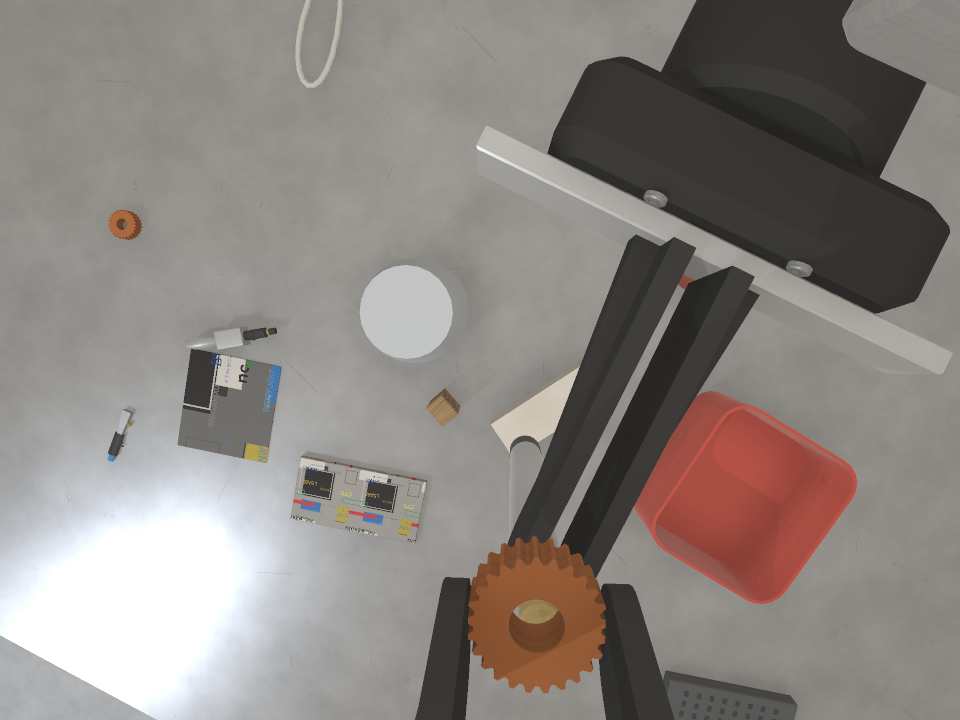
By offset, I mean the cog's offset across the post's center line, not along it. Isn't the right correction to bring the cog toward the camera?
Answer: No
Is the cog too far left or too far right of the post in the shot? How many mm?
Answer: Left, 0.7 mm
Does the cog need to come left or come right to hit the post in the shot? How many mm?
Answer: Right, 0.7 mm
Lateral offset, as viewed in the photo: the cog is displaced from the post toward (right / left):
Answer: Left
